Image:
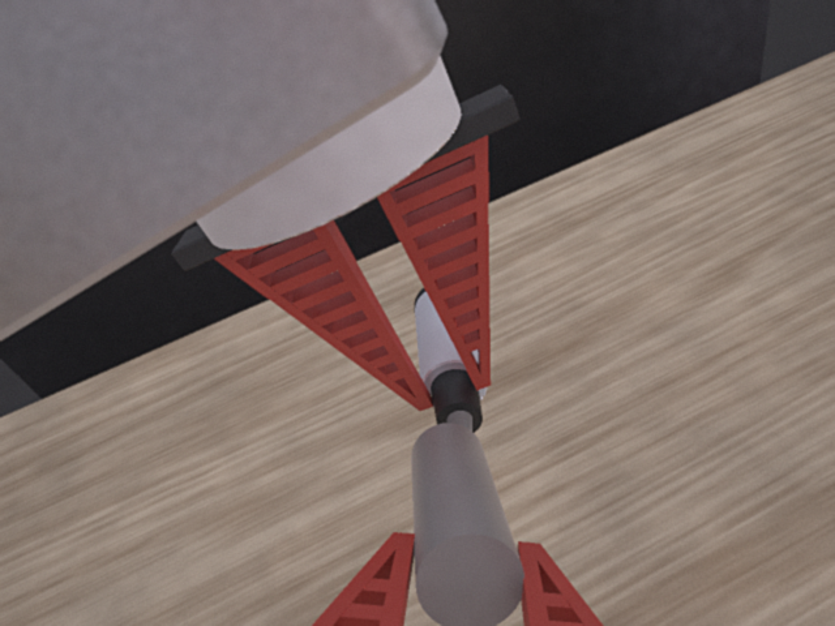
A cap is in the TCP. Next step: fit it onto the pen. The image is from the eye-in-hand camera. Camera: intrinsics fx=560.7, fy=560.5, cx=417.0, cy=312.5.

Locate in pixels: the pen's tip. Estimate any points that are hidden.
[463, 445]

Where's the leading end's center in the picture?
[447, 457]

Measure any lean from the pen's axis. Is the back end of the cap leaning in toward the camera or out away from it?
toward

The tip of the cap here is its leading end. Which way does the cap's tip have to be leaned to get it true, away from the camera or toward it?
Toward

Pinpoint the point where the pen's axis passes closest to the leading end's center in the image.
[465, 456]

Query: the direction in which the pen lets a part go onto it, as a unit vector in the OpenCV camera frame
[-0.04, -0.51, 0.86]

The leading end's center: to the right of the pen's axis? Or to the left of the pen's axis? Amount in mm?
left, 5 mm

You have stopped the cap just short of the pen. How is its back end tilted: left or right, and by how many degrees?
Right, 2°

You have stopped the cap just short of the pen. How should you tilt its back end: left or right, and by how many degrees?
Left, 2°

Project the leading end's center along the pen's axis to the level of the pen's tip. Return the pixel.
[446, 446]

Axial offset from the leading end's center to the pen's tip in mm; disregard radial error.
4 mm

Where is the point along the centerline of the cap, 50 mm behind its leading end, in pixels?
[468, 574]

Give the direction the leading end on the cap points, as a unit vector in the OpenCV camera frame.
[-0.03, -0.19, 0.98]

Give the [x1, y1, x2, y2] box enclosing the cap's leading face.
[411, 422, 483, 490]
